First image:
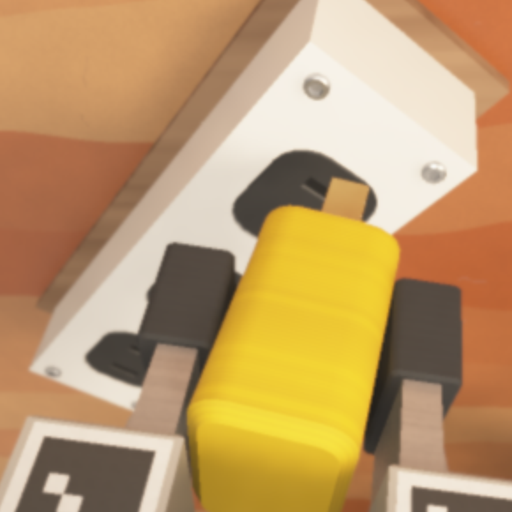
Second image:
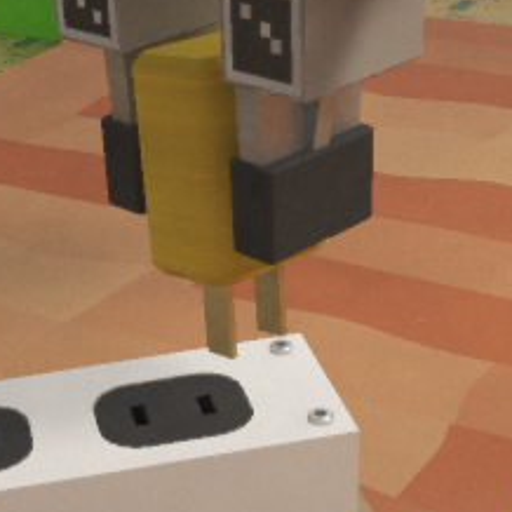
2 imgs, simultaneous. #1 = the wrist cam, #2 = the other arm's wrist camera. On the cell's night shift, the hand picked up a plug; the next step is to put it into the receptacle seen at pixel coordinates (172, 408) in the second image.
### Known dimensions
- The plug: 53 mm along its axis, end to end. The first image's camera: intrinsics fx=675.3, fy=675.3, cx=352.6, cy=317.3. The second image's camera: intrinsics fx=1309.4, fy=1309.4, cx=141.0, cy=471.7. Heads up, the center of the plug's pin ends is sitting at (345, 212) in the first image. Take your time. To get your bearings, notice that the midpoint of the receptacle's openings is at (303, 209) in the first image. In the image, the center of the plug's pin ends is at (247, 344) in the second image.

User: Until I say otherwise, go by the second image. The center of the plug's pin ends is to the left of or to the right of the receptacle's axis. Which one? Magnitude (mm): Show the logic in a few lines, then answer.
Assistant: Leading end at (247, 344), receptacle at (172, 408)
Gap along the axis ≈ 11.2 mm
Pushed straight in, it lands at (249, 397)
Its miss has a component of 78.3 px right
Scale that way ≈ 5.37 px/mm
Offset = 78.3 / 5.37 = 14.6 mm
Answer: 14.6 mm right
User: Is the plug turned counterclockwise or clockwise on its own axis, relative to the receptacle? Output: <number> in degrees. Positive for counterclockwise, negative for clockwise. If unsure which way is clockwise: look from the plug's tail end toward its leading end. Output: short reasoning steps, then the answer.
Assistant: Across its leading end, its midline runs from (219, 356) to (275, 332)
Matched to the receptacle, that would run from (209, 350) to (285, 338)
So it's rolled about 31° counterclockwise
Answer: 31
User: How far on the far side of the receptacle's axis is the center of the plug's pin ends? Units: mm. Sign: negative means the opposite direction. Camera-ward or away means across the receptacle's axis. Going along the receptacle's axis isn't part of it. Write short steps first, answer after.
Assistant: The second image: leading end at (247, 344), receptacle at (172, 408)
The first image: leading end at (345, 212), receptacle at (303, 209)
Let g be the gap along the axis, d the offset away from the second image's camera, and s the offset to the right in the second image
s ≈ 14.6 mm
In the second image it looks 10.5 mm out along the axis: 0.85 g + 0.52 d - 0.02 s = 10.5
In the first image it looks -0.9 mm out along the axis: 0.71 g - 0.44 d - 0.54 s = -0.9
Solving: g = 11.3 mm, d = 2.3 mm
Answer: 2.3
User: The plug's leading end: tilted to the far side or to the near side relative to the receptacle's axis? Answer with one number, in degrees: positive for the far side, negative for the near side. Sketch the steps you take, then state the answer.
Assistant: Leading end at (247, 344)
30 mm back along its center line: (236, 182)
If it were straight, that would be at (242, 188)
The difference has a component of 8.6 px to the far side
At about 2.27 px/mm, that's 8.6 / 2.27 = 3.8 mm
Its tail end leans asin(3.8 / 30) = 7° that way, so its leading end points to the near side
Answer: -7
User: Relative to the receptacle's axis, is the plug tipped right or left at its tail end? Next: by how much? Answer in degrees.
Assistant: 1 deg left
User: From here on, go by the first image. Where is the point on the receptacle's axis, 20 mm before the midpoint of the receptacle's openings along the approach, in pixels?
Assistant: (289, 287)
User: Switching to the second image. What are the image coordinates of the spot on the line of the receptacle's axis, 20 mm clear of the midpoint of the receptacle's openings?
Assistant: (164, 312)
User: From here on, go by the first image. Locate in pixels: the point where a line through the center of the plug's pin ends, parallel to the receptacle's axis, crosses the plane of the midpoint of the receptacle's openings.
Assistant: (351, 169)
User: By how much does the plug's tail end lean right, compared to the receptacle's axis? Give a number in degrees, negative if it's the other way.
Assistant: -6
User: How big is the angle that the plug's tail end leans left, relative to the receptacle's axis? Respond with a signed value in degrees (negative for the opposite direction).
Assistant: 6
